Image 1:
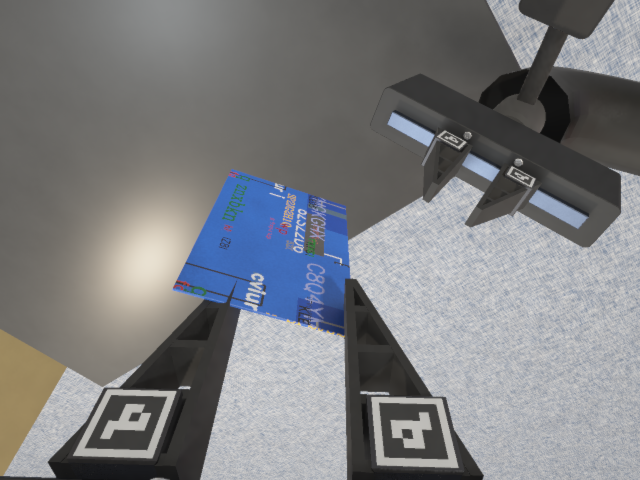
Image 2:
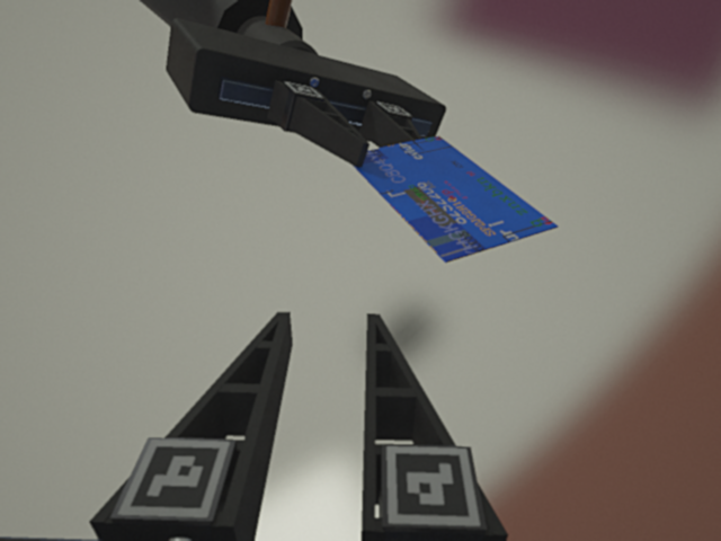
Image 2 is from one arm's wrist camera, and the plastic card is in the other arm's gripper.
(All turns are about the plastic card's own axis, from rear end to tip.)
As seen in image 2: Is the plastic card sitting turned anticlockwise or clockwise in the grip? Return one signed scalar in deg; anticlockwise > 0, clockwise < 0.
+19
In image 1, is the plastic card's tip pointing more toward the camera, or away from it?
Away
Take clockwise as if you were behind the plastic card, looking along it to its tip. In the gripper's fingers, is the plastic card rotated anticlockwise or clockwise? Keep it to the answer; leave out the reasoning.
Clockwise
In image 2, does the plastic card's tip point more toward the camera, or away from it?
Toward
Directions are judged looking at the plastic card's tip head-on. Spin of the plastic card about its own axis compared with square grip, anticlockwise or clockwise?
Anticlockwise
